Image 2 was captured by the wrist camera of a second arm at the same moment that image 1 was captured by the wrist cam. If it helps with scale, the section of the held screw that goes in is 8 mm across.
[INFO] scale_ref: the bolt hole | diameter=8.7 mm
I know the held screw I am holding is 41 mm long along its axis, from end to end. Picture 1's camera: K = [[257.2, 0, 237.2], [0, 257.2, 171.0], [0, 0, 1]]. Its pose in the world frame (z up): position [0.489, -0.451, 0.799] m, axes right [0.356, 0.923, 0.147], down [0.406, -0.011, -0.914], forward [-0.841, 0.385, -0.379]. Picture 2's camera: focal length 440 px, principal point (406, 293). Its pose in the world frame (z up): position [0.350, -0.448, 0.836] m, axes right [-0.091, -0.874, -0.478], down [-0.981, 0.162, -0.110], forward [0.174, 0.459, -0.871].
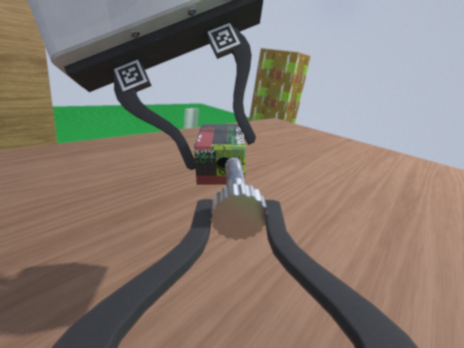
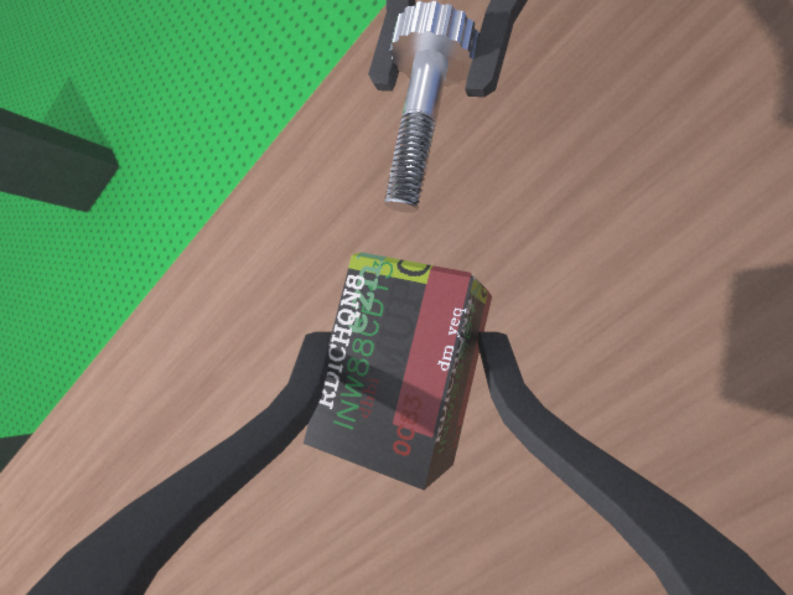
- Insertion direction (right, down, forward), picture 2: [-0.24, 0.97, -0.08]
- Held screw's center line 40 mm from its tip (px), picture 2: (436, 37)
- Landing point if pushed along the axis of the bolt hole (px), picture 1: (233, 155)
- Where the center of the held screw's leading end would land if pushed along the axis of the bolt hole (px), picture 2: (387, 259)
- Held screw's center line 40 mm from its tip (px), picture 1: (239, 216)
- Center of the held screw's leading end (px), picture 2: (400, 207)
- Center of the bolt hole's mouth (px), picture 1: (224, 164)
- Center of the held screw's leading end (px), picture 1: (233, 165)
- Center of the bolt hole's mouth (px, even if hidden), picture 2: (416, 268)
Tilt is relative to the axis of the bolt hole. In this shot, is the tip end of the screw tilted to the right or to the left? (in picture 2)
It's tilted to the right.
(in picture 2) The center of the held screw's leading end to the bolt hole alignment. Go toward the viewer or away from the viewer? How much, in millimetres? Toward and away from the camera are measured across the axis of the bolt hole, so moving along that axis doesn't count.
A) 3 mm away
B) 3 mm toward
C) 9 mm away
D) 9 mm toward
A
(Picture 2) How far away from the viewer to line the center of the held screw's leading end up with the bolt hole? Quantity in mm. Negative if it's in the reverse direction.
3
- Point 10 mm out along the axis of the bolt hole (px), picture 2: (427, 225)
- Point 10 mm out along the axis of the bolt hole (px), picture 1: (223, 173)
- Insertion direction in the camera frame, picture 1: [-0.02, -0.45, 0.89]
